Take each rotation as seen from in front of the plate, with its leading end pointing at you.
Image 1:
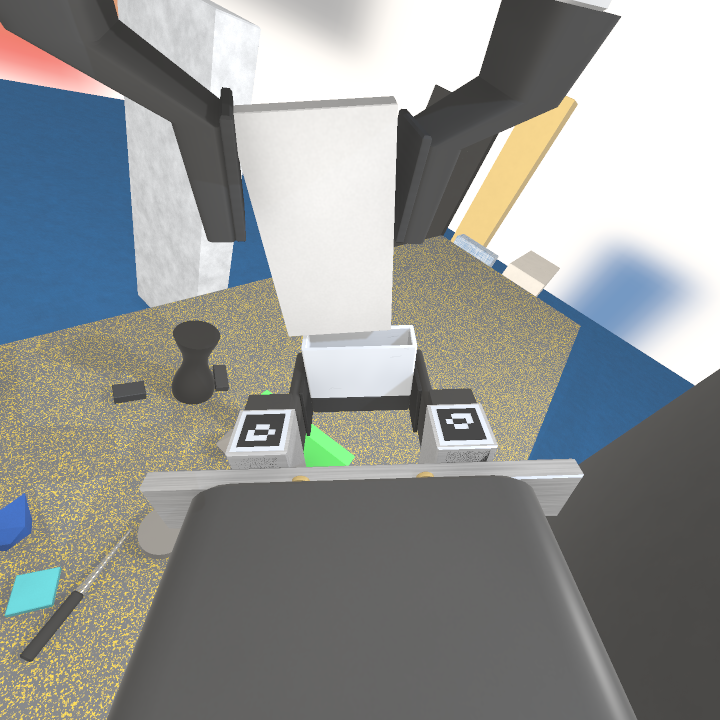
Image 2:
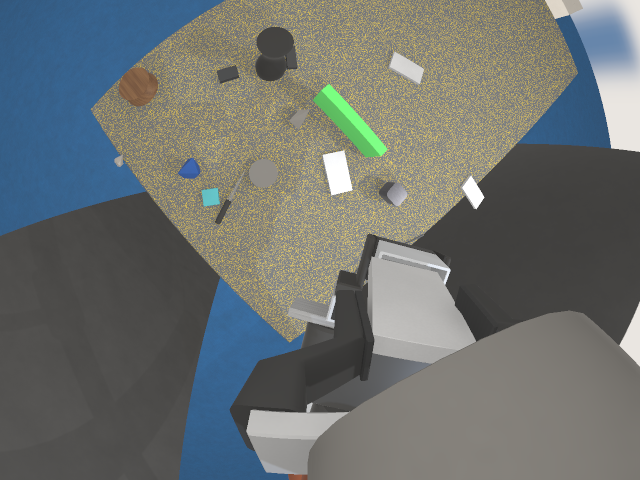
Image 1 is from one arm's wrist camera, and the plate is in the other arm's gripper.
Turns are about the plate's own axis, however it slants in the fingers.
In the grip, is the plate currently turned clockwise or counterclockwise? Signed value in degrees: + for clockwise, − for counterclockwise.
-11
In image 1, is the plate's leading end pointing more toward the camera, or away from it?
away
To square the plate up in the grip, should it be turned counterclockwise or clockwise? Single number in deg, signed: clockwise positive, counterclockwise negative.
11
